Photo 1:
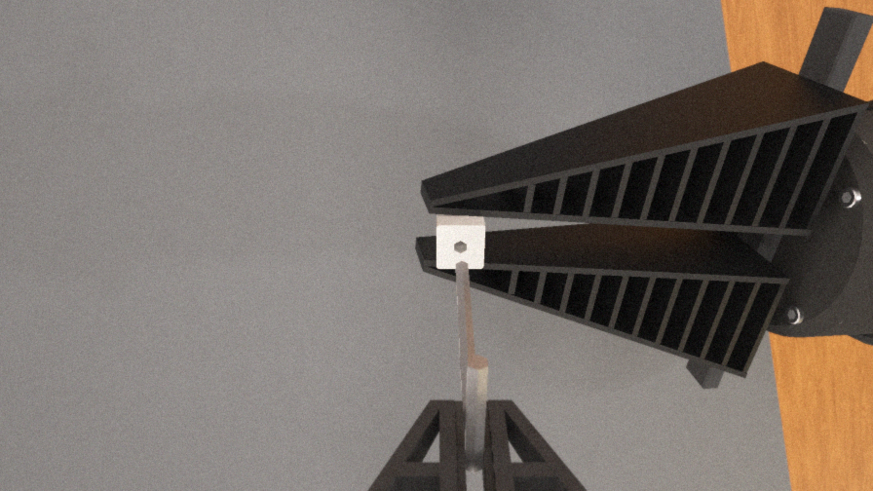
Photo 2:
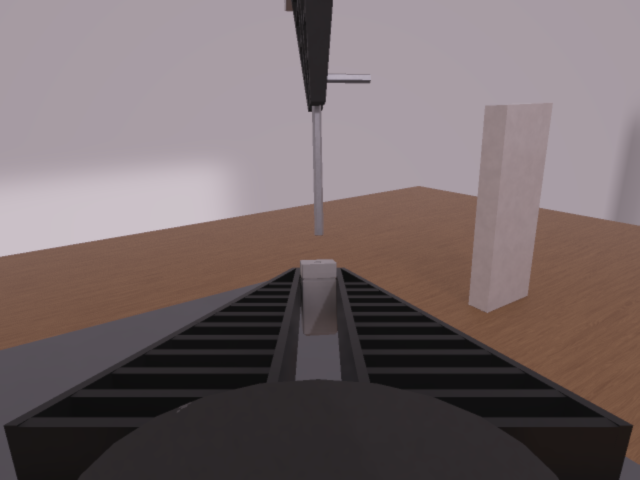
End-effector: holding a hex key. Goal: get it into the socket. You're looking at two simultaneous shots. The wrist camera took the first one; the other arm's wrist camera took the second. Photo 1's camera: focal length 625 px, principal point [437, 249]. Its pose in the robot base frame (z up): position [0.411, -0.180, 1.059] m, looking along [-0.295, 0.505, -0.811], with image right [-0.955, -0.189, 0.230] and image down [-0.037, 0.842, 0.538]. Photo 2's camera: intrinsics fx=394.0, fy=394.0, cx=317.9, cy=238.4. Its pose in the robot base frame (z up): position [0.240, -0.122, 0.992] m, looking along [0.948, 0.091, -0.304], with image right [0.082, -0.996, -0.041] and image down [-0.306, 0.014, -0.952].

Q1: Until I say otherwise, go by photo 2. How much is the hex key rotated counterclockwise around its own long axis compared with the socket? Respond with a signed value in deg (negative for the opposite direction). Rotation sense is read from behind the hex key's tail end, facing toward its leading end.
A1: 0
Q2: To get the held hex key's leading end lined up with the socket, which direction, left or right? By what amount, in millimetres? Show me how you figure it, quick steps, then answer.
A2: Leading end at [319, 235], socket at [317, 261]
Gap along the axis ≈ 9.0 mm
Pushed straight in, it lands at [319, 261]
Its miss has a component of 2.0 px right
Scale that way ≈ 2.95 px/mm
Offset = 2.0 / 2.95 = 0.7 mm
Answer: Left, 0.7 mm
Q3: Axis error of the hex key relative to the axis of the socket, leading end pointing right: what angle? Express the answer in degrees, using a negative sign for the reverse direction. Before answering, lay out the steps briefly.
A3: Leading end at [319, 235]
30 mm back along its center line: [317, 145]
If it were straight, that would be at [317, 145]
The difference has a component of 0.0 px left
At about 3.01 px/mm, that's 0.0 / 3.01 = 0.0 mm
Its tail end leans asin(0.0 / 30) = 0° that way
Answer: 0
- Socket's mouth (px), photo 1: [460, 247]
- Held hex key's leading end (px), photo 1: [461, 266]
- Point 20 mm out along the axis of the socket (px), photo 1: [463, 298]
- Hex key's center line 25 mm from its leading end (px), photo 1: [466, 340]
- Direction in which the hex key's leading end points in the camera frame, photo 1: [0.00, -0.51, 0.86]
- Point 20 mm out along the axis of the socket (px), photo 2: [316, 202]
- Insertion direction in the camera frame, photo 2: [0.02, 1.00, 0.07]
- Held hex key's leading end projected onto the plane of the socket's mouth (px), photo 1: [460, 245]
